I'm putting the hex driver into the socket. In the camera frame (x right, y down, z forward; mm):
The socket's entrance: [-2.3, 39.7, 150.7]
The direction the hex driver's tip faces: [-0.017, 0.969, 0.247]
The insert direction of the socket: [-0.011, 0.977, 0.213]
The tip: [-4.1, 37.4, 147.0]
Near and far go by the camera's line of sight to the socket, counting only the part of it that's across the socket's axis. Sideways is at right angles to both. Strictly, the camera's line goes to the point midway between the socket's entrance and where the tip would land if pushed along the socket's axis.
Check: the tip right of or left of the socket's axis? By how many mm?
left, 2 mm

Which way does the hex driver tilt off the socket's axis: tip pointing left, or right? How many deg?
left, 0.3°

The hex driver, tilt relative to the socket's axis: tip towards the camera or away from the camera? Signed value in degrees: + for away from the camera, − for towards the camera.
2.1

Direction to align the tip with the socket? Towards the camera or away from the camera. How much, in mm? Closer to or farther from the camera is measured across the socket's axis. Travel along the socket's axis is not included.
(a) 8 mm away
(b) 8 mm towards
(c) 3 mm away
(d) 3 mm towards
c
